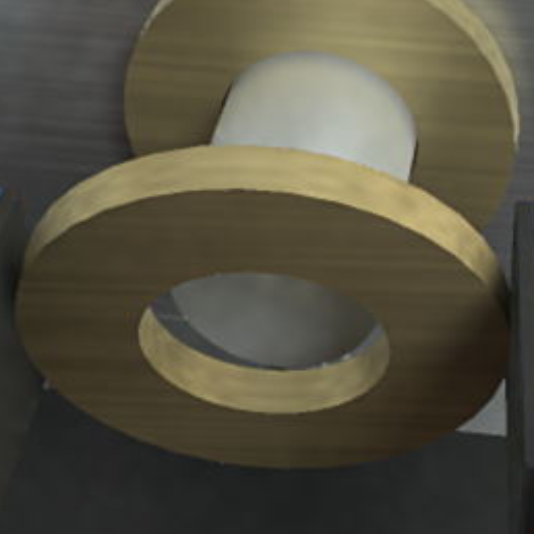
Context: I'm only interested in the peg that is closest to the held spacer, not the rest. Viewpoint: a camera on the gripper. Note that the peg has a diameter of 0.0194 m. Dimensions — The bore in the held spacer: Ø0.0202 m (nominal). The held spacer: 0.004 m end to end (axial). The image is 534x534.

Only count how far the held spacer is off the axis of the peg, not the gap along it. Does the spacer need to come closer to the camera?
No.
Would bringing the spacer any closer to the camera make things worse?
Yes
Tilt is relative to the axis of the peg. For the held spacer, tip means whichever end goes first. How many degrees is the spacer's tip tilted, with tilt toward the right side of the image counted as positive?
-8°
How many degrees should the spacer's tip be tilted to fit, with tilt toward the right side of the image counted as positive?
8°
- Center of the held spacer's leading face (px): (269, 304)
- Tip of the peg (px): (273, 290)
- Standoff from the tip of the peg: 9.0 mm
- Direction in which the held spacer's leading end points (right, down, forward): [0.04, -0.84, 0.54]
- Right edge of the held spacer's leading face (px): (500, 343)
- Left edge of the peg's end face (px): (168, 259)
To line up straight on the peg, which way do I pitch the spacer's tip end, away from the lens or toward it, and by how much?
Away from the lens, 10°
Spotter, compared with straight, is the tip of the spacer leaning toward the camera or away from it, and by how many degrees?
Toward the camera, 10°
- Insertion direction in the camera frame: [0.13, -0.70, 0.70]
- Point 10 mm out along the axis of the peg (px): (251, 368)
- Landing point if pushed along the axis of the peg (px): (289, 233)
